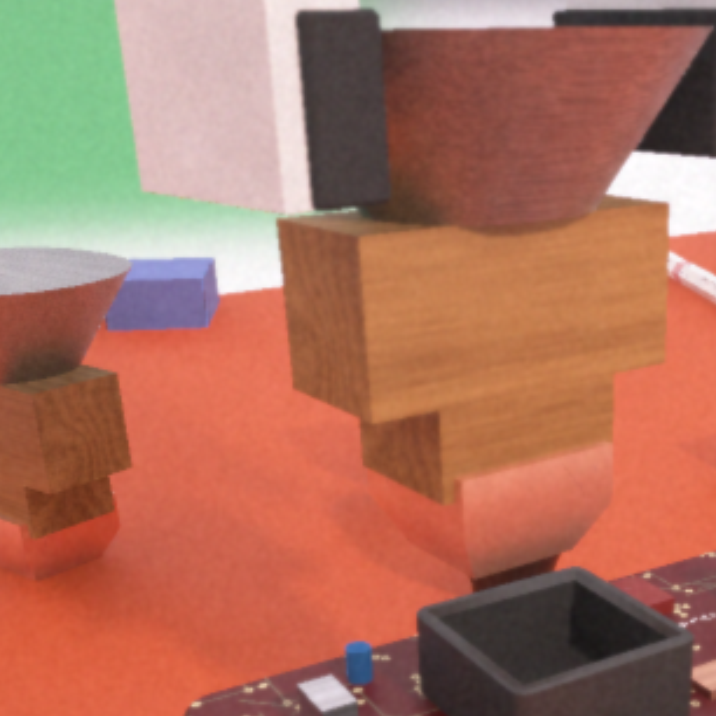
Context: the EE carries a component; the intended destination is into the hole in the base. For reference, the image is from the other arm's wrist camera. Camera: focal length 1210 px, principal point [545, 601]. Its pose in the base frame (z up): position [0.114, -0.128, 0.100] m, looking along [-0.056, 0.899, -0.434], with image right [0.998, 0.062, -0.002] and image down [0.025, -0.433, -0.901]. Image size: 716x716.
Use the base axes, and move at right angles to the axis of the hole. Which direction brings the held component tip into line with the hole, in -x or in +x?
+x

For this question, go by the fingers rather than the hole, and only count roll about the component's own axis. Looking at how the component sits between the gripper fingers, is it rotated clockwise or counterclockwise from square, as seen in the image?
Clockwise

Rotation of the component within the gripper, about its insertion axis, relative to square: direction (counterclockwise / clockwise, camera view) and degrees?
clockwise, 9°

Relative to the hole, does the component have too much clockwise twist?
No.

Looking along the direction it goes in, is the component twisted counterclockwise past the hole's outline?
Yes.

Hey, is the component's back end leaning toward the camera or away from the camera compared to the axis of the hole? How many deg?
1° away

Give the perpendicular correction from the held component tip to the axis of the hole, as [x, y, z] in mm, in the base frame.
[7.8, -0.3, 0.0]

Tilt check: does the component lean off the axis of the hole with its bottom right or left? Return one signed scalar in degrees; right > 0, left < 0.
+1

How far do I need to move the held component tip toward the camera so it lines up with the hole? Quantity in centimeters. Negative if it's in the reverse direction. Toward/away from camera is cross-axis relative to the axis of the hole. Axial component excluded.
+0.10

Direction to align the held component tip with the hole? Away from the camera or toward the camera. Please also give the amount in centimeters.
0.10 cm toward

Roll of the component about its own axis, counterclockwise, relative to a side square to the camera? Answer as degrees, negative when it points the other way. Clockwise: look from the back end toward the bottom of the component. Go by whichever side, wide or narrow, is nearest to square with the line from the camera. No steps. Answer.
+34

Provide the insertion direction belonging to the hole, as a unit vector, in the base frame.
[0.00, 0.00, -1.00]

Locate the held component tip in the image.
[490, 546]

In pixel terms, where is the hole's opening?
[552, 621]

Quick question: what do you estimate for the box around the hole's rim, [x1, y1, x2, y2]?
[437, 573, 672, 679]

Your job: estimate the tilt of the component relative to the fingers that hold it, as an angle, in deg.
1

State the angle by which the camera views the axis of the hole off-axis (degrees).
63

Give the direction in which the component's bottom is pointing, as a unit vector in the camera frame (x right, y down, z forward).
[0.01, 0.91, 0.42]

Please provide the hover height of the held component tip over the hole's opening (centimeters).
1.02

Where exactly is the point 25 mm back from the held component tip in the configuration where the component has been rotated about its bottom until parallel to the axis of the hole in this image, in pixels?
[486, 348]

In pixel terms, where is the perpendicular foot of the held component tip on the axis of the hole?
[552, 548]

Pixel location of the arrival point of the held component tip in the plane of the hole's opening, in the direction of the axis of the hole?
[492, 619]

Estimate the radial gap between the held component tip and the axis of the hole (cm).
0.78
